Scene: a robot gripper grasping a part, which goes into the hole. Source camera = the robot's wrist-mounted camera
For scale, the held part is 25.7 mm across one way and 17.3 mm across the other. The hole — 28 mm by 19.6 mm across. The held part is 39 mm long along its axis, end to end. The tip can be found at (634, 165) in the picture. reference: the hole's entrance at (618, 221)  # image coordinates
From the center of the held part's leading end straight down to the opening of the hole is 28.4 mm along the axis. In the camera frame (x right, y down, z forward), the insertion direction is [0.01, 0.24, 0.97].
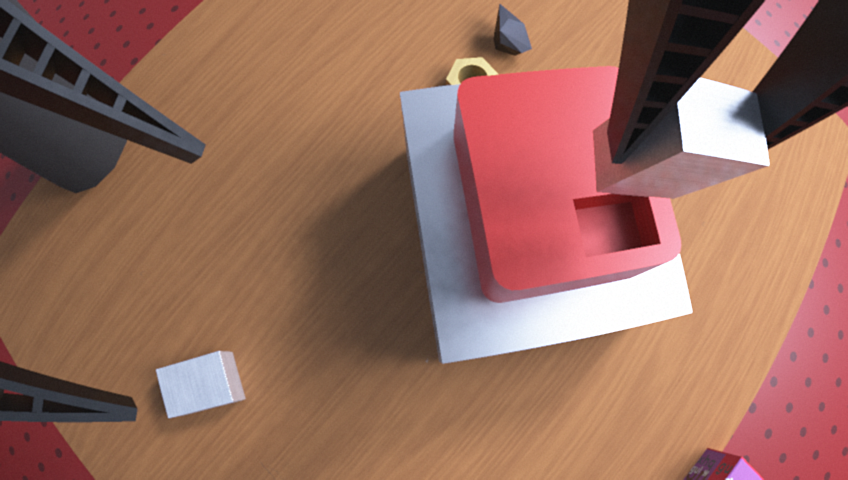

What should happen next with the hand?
Tilt the part's tail end 8° left and 7° up in the image, pivoting on its tip. Turn it 9° counterclockwise, as seen from its tail end. Shift the part 5.0 mm right and 8.2 mm down in the image. Then slide it straight in.

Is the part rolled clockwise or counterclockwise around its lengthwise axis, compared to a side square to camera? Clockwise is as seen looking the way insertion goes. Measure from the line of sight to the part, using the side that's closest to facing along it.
Clockwise
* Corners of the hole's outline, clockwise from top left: (572, 199), (646, 188), (661, 244), (586, 257)
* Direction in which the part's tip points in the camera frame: [-0.12, 0.12, 0.99]
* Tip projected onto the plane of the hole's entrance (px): (601, 197)
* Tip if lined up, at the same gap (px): (654, 193)
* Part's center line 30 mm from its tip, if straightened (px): (682, 115)
